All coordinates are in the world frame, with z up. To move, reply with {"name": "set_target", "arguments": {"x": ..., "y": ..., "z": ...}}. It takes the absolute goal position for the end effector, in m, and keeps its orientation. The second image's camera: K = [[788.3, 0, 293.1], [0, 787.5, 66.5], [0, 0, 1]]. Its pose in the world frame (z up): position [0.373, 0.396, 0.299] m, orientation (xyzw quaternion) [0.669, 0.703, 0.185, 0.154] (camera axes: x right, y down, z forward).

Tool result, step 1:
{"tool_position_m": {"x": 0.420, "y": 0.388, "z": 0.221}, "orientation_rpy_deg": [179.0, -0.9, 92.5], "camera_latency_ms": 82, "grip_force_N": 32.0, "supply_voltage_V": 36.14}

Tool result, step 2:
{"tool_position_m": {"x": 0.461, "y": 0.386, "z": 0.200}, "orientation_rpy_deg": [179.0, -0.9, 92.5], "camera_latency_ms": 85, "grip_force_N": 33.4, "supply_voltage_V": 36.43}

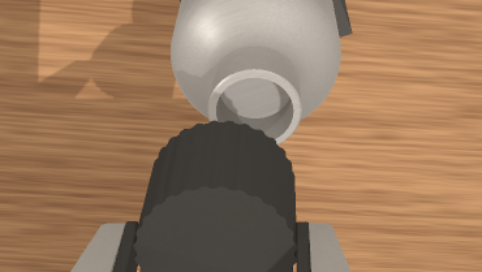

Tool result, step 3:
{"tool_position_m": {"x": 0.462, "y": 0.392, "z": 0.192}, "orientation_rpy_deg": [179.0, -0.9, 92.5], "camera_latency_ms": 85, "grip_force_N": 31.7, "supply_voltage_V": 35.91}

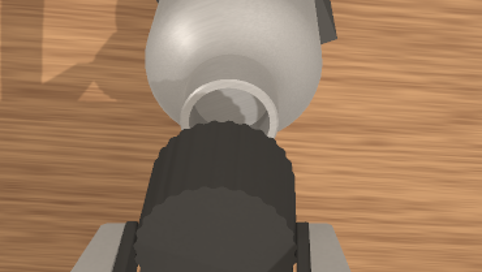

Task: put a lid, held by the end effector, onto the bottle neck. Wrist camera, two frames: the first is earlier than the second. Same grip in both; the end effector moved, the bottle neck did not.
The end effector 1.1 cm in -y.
{"name": "set_target", "arguments": {"x": 0.462, "y": 0.381, "z": 0.192}}

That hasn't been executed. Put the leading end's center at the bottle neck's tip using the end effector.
{"name": "set_target", "arguments": {"x": 0.466, "y": 0.392, "z": 0.165}}

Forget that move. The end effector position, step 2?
{"x": 0.461, "y": 0.386, "z": 0.200}
